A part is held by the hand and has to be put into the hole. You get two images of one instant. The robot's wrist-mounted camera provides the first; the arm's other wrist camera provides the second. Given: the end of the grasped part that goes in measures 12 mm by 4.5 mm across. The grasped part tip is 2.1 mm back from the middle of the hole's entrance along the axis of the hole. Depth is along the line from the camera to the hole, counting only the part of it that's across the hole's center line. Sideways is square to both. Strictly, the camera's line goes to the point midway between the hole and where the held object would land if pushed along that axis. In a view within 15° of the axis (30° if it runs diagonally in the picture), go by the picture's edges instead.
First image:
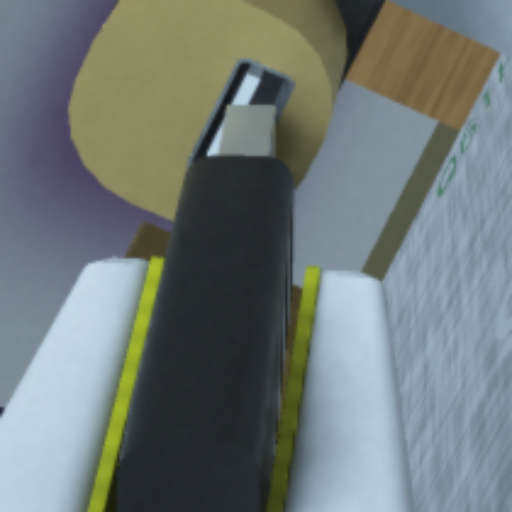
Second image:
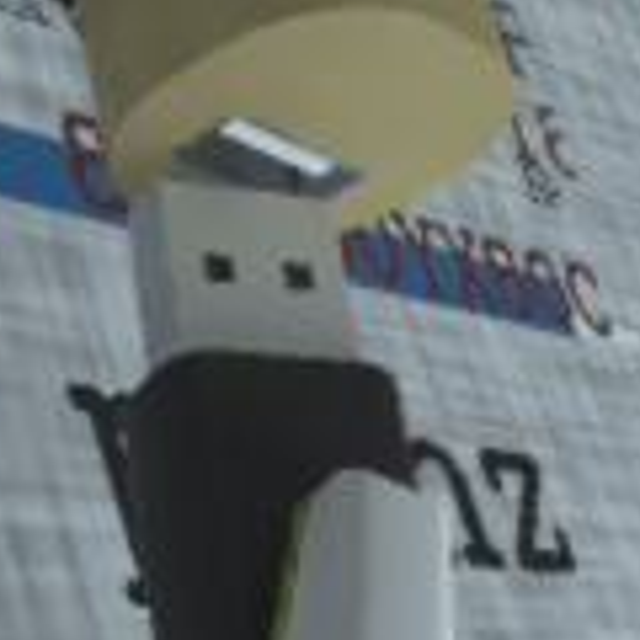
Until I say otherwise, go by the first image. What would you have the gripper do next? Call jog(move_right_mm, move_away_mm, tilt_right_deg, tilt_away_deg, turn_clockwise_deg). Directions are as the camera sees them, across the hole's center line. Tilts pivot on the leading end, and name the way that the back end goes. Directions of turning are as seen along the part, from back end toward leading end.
jog(-2.1, -2.0, -5, -1, 23)

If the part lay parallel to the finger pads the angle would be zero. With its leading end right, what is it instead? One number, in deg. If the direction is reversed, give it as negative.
-5.1
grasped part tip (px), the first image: [251, 159]
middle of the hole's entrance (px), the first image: [240, 125]
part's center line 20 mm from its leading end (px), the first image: [230, 282]
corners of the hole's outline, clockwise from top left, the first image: [242, 59], [293, 81], [238, 189], [188, 167]
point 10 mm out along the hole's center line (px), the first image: [221, 174]
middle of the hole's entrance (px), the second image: [269, 166]
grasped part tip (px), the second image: [229, 204]
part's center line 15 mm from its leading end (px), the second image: [265, 435]
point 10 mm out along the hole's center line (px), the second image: [305, 309]
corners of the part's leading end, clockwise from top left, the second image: [155, 175], [333, 197], [299, 231], [124, 211]
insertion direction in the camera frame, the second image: [-0.32, -0.81, 0.49]
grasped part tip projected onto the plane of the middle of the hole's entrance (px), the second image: [223, 175]
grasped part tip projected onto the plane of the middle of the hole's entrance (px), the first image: [254, 149]
